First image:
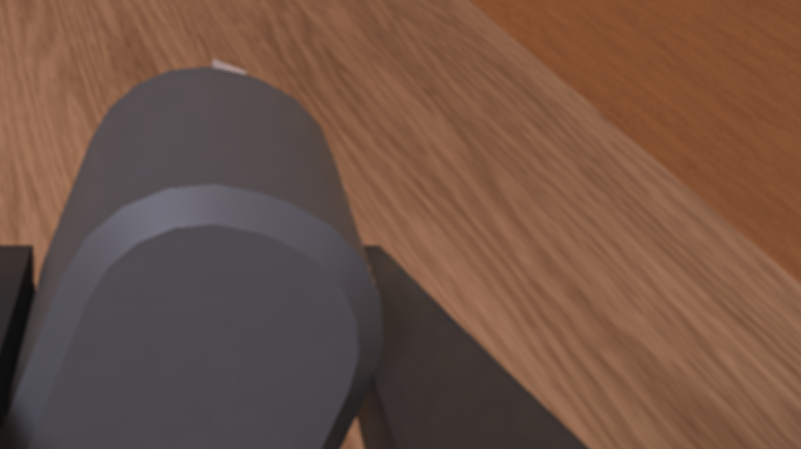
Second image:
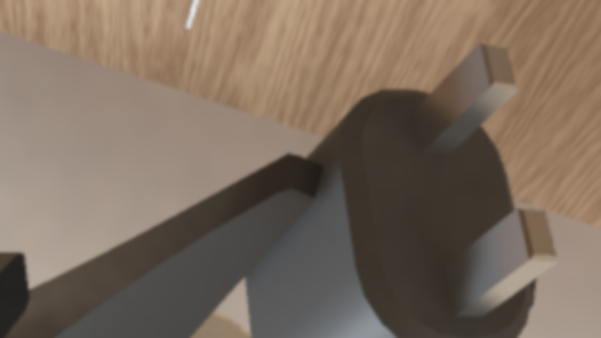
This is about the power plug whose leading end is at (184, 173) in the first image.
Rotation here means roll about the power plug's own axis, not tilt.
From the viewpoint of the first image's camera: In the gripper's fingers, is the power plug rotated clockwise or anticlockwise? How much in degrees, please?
Clockwise, 21 degrees
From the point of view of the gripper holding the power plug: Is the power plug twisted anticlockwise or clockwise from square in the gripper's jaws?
Clockwise
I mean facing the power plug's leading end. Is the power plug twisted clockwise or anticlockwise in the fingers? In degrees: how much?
Anticlockwise, 21 degrees
